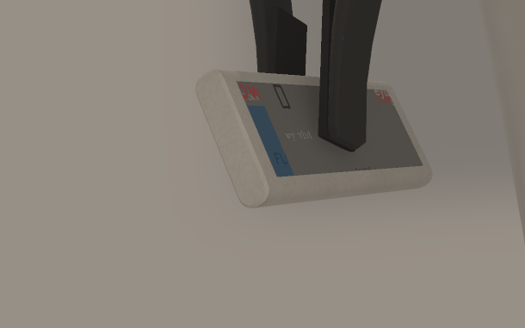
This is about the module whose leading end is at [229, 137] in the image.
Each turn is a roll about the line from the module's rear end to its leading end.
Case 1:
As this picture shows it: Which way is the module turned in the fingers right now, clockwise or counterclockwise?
counterclockwise
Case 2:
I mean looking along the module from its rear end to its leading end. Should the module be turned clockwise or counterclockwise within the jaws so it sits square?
counterclockwise
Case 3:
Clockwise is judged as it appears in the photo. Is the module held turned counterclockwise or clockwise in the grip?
counterclockwise
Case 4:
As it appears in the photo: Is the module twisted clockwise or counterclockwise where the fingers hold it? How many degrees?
counterclockwise, 19°
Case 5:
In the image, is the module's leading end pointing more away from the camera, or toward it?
toward
